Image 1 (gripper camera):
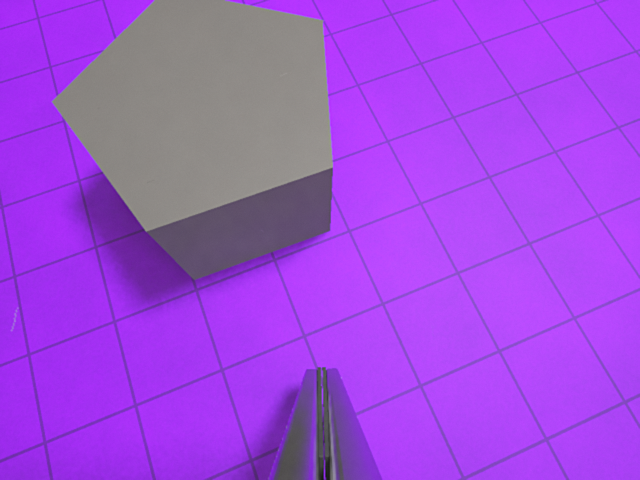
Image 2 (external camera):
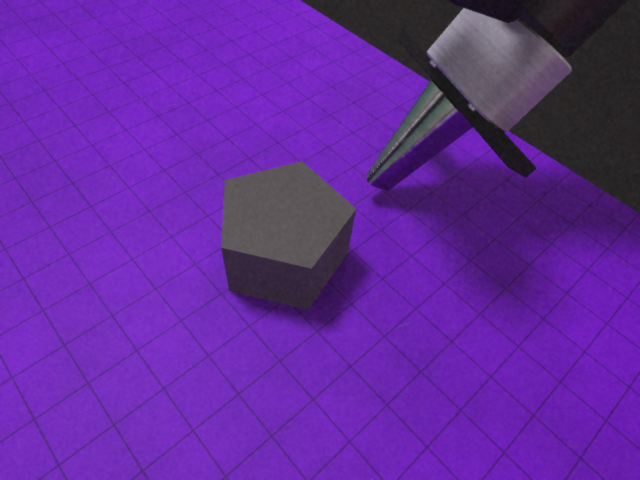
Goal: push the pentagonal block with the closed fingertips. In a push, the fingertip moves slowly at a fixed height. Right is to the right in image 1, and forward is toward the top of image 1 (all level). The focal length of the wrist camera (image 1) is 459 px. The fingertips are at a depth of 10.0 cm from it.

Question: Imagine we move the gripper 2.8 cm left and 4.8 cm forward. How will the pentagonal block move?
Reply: It slides, and turns clockwise by about 15° (seen from above).
